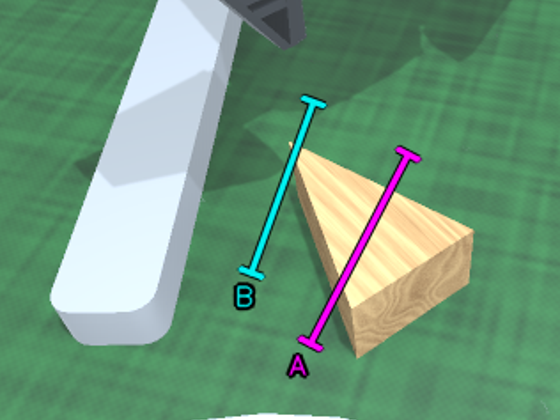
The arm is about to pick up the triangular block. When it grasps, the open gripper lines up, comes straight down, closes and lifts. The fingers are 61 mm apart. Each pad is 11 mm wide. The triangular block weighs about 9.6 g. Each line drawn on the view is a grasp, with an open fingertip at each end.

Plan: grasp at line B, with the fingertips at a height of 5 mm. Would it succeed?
No
